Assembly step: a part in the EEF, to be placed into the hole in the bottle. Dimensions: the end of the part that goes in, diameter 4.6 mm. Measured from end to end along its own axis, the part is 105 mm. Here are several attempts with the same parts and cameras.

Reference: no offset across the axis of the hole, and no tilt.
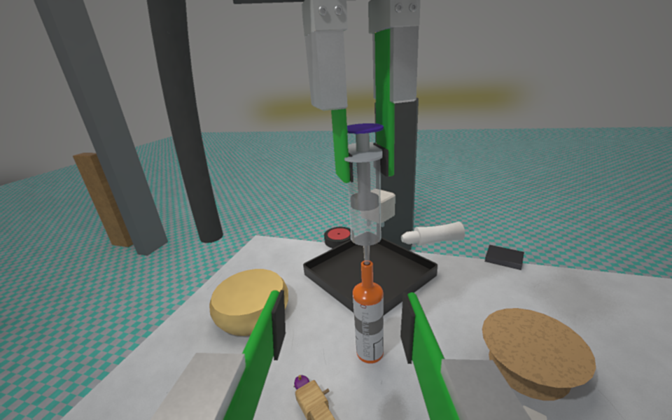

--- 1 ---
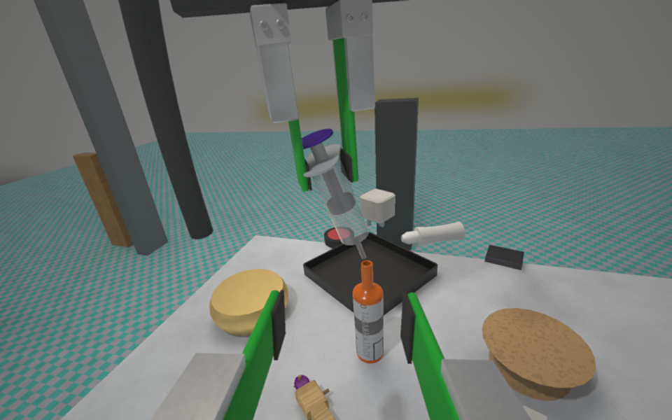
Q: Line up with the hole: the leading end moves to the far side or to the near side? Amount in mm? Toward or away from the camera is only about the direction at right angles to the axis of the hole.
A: Near side, 7.2 mm

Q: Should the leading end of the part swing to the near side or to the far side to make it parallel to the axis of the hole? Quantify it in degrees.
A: Near side, 6°

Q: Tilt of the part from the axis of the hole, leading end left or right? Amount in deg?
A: Right, 16°

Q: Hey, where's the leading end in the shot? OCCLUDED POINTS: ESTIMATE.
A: (364, 257)

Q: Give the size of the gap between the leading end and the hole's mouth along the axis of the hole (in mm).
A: 0.7 mm

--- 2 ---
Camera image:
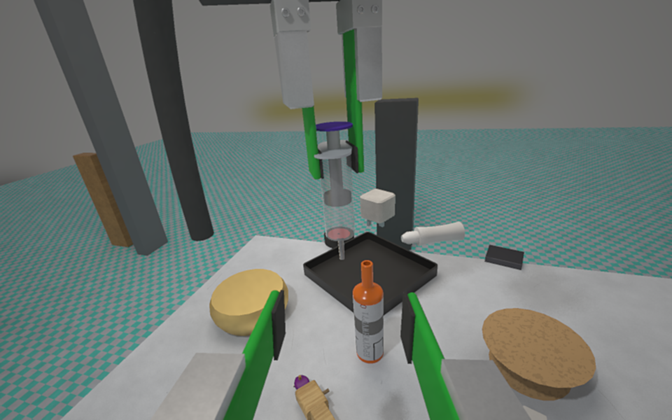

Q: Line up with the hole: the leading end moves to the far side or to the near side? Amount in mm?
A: Near side, 5.8 mm

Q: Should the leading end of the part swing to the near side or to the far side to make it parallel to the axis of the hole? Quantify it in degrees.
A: 0°

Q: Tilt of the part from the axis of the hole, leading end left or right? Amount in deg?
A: 0°

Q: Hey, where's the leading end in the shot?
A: (342, 258)

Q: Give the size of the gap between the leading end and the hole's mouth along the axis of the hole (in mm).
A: 1.7 mm

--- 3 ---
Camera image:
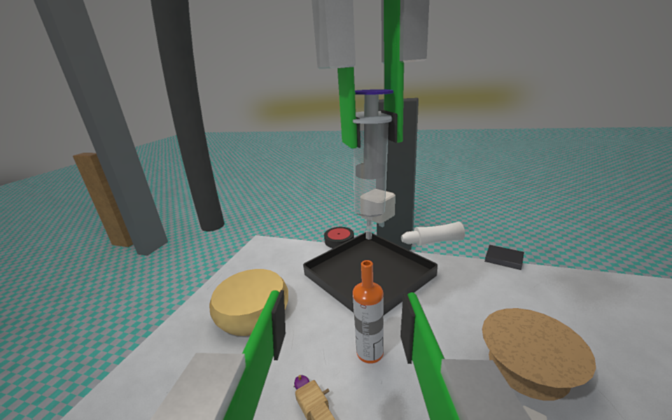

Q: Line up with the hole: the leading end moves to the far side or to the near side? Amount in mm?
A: Near side, 2.8 mm

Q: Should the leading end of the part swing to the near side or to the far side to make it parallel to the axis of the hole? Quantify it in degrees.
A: Far side, 1°

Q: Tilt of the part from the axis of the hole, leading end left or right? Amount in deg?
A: Left, 2°

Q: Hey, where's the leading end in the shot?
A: (369, 238)

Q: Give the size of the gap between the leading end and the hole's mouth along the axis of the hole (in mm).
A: 21.3 mm
